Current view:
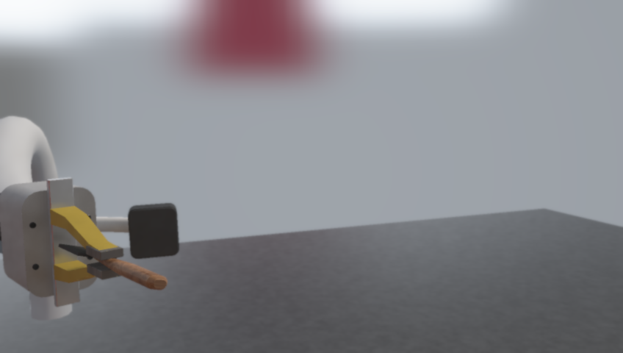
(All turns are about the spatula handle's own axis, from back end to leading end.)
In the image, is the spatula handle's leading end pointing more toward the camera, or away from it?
Toward
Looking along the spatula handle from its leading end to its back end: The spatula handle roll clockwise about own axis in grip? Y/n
Yes
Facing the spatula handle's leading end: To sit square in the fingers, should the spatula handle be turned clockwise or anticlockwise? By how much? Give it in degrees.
17.8 deg anticlockwise
